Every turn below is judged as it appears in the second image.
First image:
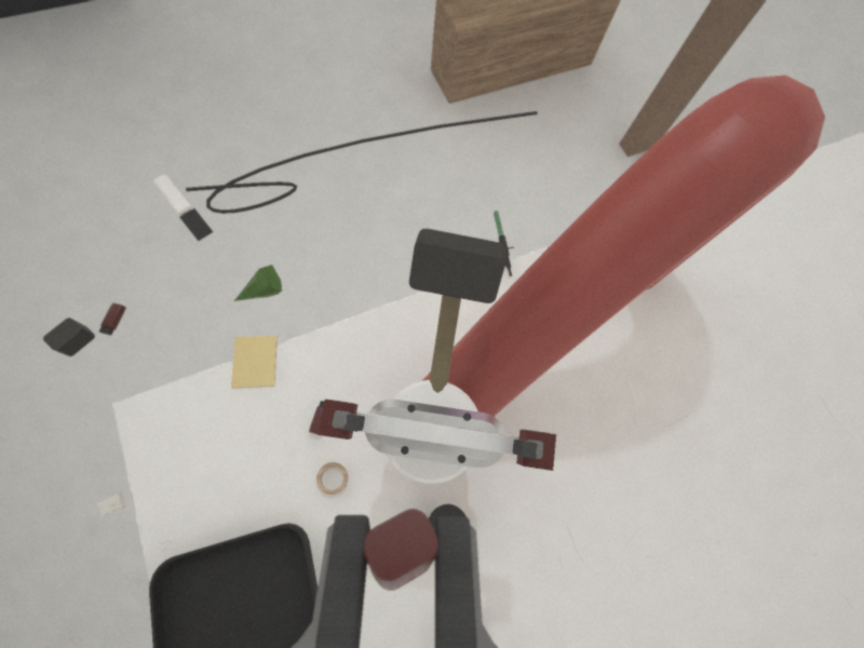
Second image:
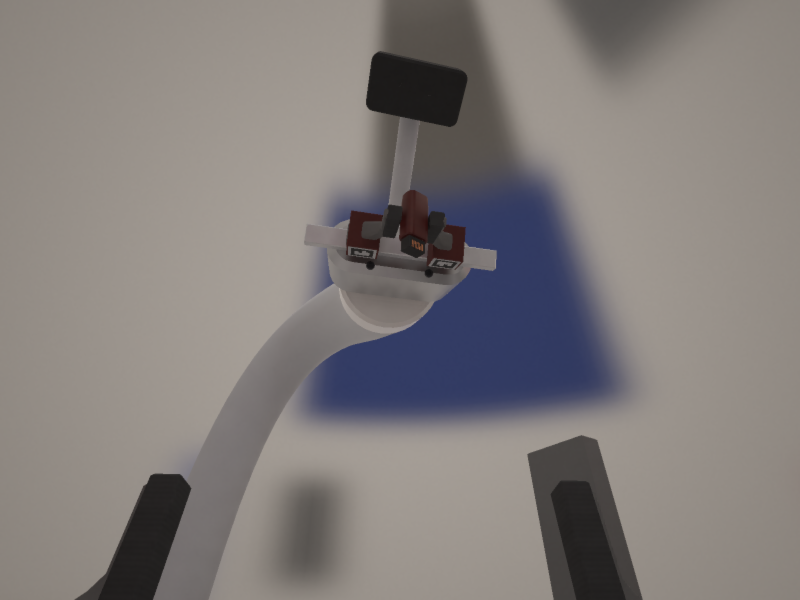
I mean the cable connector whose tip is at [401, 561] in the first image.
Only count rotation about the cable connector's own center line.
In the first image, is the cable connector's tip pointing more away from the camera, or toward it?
away
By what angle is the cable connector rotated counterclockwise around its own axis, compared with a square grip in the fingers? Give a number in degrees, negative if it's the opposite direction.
-28
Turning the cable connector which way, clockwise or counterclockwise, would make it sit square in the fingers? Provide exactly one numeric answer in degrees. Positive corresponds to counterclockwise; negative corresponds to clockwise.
28
